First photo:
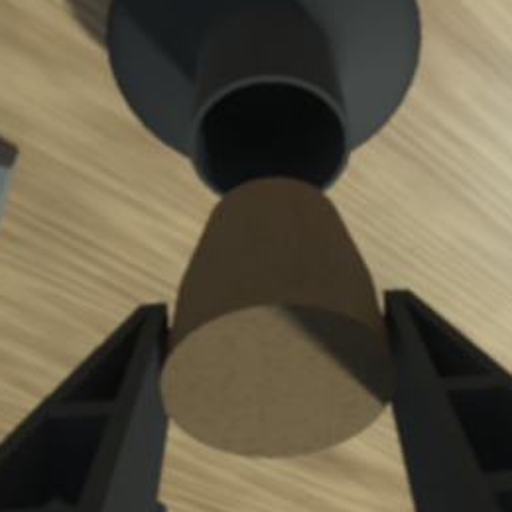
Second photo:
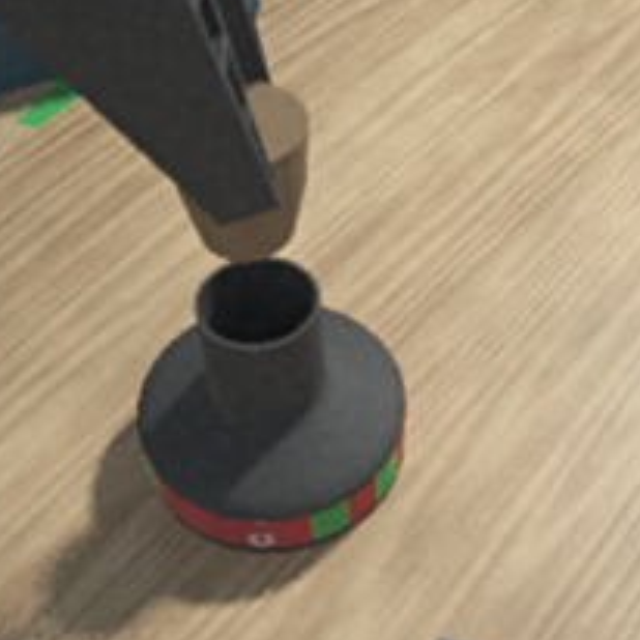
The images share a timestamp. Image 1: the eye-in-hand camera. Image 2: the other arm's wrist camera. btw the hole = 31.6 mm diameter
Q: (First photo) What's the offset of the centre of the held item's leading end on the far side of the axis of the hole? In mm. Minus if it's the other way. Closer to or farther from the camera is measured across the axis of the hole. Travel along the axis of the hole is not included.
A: 0.0

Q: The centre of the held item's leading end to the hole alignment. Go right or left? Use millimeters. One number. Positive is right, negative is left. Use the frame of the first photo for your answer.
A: -0.1

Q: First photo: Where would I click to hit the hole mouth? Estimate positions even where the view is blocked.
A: x=270, y=146

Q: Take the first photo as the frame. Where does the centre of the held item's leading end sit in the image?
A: x=274, y=231

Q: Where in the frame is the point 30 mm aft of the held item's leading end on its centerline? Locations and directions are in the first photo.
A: x=279, y=370

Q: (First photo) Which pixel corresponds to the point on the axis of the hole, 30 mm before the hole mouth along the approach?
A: x=274, y=244

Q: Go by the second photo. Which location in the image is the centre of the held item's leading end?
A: x=248, y=227

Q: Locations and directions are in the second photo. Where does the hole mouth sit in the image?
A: x=256, y=300

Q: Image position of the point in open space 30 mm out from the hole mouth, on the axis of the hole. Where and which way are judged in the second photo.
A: x=246, y=217

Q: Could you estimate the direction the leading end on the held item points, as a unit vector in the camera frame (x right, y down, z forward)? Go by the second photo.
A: [-0.03, 0.56, 0.83]

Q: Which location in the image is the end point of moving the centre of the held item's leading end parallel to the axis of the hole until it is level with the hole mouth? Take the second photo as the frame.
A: x=256, y=299

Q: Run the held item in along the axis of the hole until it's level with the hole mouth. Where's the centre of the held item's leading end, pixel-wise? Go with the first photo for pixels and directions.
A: x=271, y=146

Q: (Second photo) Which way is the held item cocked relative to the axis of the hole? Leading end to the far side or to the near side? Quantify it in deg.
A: 0°
